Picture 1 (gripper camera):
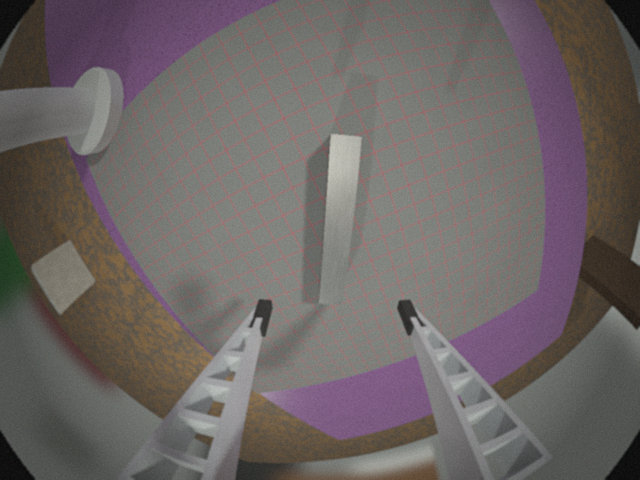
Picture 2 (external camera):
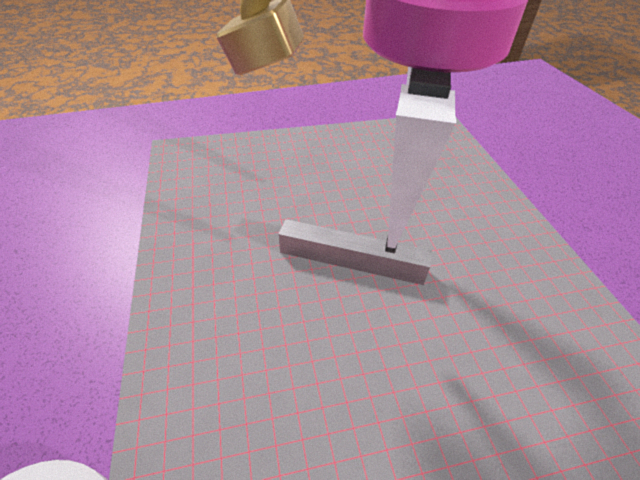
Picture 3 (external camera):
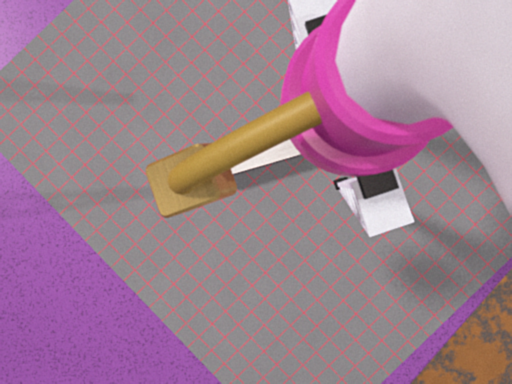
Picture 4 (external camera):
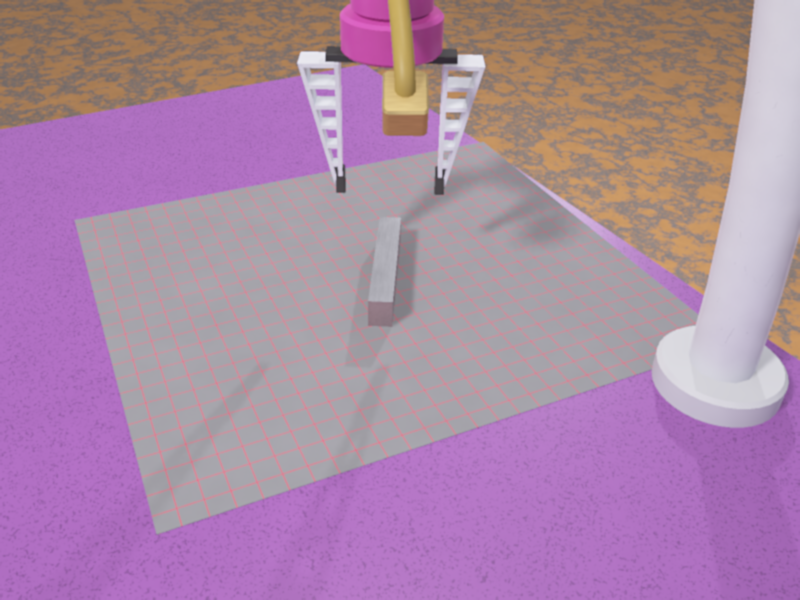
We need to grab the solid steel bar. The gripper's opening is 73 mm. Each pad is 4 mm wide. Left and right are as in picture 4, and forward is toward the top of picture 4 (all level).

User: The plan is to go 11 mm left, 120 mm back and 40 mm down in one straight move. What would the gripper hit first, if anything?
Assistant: Nothing
